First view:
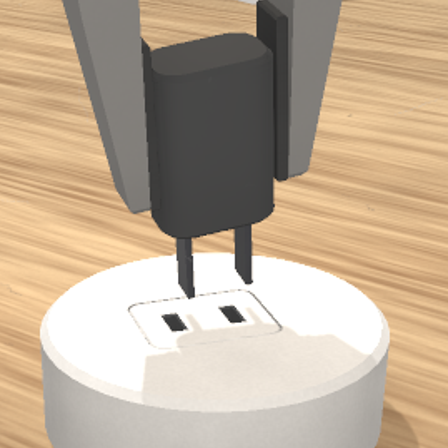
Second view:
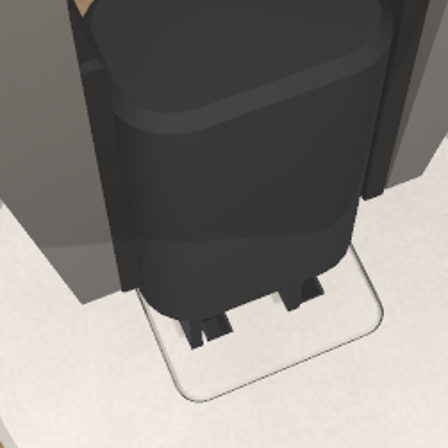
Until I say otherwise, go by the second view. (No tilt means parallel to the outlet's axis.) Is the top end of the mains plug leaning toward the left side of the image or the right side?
Right side

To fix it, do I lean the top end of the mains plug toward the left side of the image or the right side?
Left side

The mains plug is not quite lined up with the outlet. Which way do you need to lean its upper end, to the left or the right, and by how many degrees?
To the left, 4°

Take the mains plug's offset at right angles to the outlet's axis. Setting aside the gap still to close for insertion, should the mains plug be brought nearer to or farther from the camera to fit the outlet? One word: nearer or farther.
farther

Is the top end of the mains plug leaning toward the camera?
No

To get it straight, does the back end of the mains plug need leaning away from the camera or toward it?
Toward the camera

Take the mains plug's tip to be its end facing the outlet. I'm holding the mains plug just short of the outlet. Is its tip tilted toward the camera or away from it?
Toward the camera.

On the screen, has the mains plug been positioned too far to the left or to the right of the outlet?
It has been positioned too far to the left.
